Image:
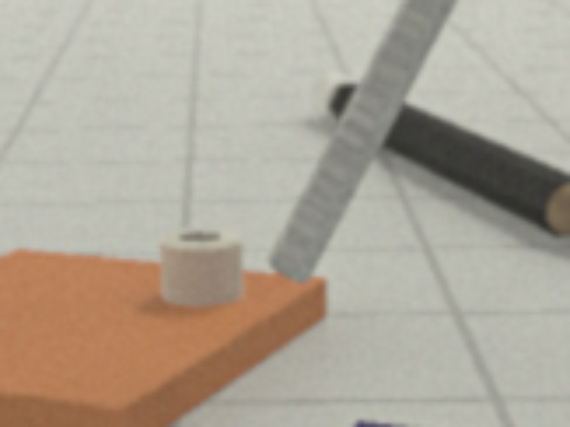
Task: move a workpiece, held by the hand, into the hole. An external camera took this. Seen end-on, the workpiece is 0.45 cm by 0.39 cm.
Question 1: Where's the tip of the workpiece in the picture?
(286, 272)
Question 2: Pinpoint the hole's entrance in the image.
(201, 237)
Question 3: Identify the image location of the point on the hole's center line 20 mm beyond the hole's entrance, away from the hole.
(198, 48)
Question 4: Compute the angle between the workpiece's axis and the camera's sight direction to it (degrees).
77°
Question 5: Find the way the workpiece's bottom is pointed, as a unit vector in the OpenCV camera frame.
[-0.42, 0.84, 0.33]
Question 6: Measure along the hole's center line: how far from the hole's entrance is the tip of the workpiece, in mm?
2.2 mm
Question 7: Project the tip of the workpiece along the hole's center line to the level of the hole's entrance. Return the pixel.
(286, 295)
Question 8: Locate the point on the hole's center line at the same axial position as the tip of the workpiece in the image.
(200, 216)
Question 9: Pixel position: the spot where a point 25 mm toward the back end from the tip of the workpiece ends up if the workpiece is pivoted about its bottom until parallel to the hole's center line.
(286, 2)
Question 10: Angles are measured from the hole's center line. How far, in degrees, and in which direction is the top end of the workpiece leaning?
27° to the right
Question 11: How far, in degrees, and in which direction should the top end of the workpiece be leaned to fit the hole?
27° to the left
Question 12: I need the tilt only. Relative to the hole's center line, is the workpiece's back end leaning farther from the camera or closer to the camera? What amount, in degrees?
Closer, 1°
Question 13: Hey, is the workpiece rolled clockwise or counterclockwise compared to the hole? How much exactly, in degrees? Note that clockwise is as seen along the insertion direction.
Hard to tell from this view: somewhere between 10° clockwise and 24° counterclockwise. I'd look again from closer, or from another side.
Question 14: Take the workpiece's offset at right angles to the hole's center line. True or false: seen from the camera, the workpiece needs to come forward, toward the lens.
False
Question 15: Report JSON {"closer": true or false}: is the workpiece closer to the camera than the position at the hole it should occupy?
{"closer": true}
